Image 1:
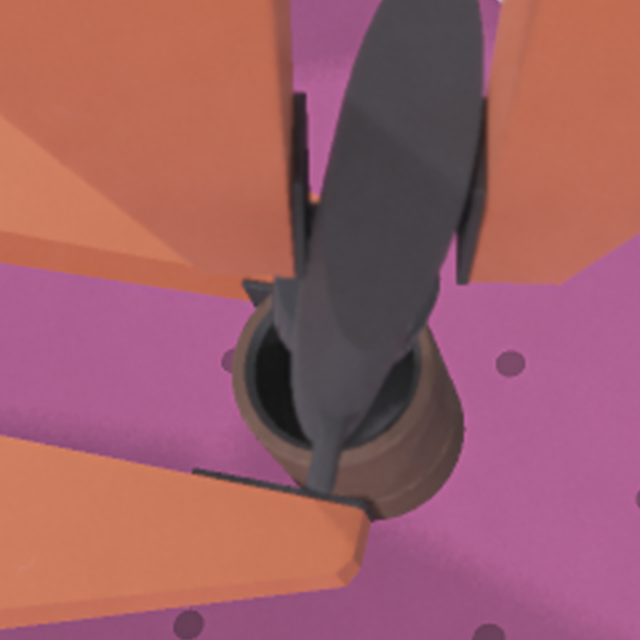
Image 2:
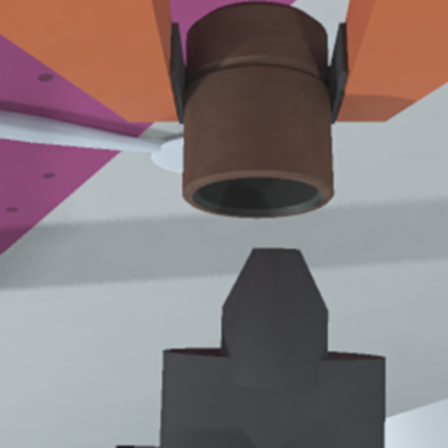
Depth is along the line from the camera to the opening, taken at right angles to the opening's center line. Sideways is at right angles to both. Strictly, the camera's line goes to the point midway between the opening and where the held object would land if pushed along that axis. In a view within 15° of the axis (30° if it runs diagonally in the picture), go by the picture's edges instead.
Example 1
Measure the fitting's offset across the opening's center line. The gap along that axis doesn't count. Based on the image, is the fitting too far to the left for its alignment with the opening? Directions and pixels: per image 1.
No

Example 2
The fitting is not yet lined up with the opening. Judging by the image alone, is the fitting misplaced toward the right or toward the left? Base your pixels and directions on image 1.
Toward the right

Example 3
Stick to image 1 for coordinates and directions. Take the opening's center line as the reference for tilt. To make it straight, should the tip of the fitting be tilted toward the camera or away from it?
The tip should be tilted 12° toward the camera.

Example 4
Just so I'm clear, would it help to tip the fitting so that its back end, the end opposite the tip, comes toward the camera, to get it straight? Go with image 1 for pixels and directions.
No

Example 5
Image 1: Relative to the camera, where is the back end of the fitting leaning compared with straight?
Toward the camera

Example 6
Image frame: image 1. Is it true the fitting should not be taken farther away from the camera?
Yes

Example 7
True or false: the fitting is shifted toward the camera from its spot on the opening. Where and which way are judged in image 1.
False

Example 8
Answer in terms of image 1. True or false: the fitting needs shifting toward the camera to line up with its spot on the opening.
True

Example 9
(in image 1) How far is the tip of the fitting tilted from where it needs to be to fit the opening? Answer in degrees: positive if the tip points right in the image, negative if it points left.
-11°
